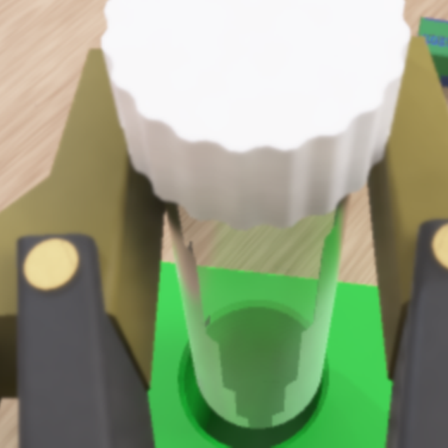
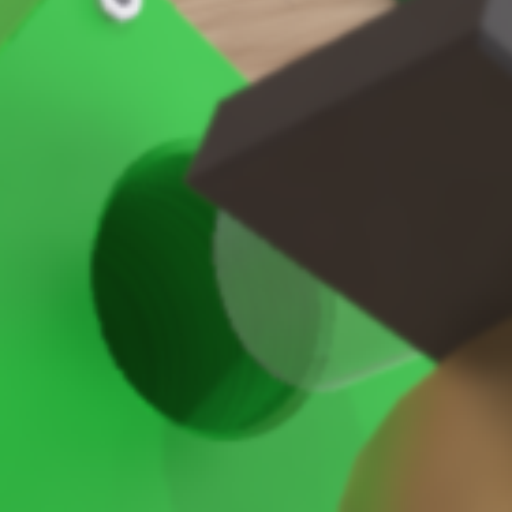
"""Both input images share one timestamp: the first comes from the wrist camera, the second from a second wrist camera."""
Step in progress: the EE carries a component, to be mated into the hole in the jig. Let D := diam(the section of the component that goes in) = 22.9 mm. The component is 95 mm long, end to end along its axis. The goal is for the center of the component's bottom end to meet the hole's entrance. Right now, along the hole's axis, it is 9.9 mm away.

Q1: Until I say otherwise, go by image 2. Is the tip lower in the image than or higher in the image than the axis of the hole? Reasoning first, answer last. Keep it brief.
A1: Tip at (302, 267), hole at (220, 282)
Gap along the axis ≈ 9.9 mm
Pushed straight in, it lands at (228, 303)
Its miss has a component of 21.9 px toward the bottom of the picture
Scale that way ≈ 10.63 px/mm
Offset = 21.9 / 10.63 = 2.1 mm
=> Lower
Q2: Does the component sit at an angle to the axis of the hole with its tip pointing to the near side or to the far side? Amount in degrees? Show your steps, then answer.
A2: If it were straight, the component would be seen about 46° from end-on
It's seen about 48° from end-on
Its tail end leans 48 - 46 = 2° to the far side, so its tip points to the near side
=> Near side, 2°
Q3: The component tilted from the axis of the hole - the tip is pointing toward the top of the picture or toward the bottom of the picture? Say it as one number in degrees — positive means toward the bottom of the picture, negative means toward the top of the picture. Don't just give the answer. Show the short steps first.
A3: Tip at (302, 267)
10 mm back along its center line: (384, 232)
If it were straight, that would be at (380, 229)
The difference has a component of 4.6 px toward the bottom of the picture
At about 11.04 px/mm, that's 4.6 / 11.04 = 0.4 mm
Its tail end leans asin(0.4 / 10) = 2° that way, so its tip points toward the top of the picture
=> -2
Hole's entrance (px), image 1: (253, 372)
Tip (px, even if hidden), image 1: (259, 362)
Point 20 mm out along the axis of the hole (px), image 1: (246, 334)
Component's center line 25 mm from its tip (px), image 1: (258, 308)
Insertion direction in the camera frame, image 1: [0.02, 0.64, 0.77]
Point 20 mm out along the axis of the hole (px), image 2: (372, 207)
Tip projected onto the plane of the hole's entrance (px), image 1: (261, 379)
